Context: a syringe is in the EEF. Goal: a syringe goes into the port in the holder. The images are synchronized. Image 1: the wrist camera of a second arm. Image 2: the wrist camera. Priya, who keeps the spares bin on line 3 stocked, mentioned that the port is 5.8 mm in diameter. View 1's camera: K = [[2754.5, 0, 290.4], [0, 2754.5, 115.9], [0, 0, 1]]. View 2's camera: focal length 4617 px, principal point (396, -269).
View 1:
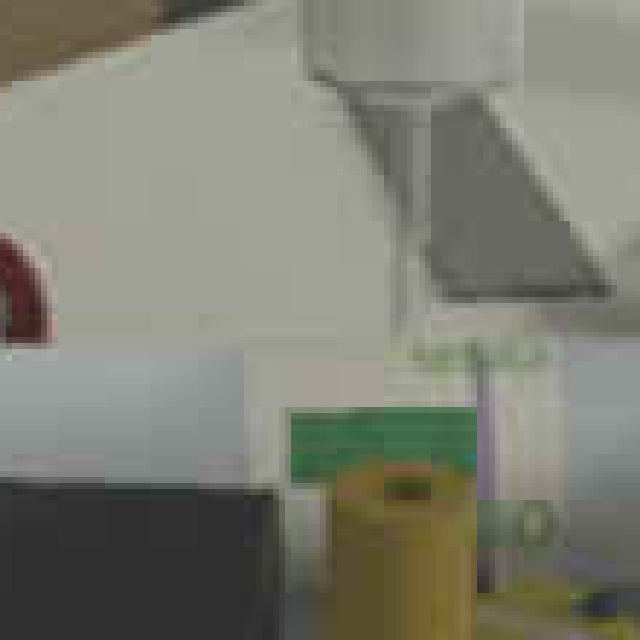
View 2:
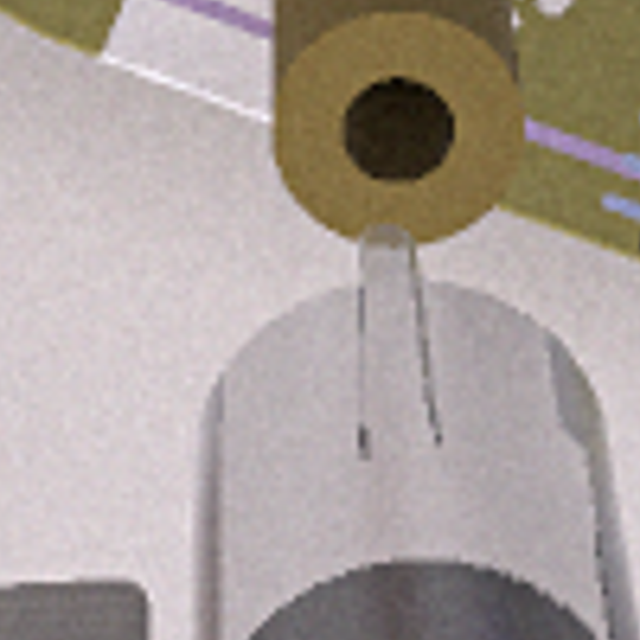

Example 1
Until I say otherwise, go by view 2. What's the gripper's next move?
Shift the syringe 0.9 mm to the right. Then guide it straight in.
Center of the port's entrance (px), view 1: (400, 488)
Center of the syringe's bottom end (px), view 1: (405, 332)
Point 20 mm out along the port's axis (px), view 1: (405, 271)
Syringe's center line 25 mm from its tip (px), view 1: (412, 46)
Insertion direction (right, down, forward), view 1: [-0.01, 0.96, 0.29]
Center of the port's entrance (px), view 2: (398, 130)
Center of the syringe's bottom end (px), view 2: (386, 250)
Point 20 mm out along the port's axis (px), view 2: (407, 294)
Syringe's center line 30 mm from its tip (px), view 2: (406, 546)
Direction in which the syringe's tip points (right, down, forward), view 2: [-0.03, -0.30, 0.95]
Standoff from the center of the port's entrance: 14.9 mm
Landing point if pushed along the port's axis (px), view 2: (380, 132)
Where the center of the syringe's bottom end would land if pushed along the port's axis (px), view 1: (401, 493)

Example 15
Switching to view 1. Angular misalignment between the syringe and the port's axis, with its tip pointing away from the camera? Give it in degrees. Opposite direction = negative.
-1
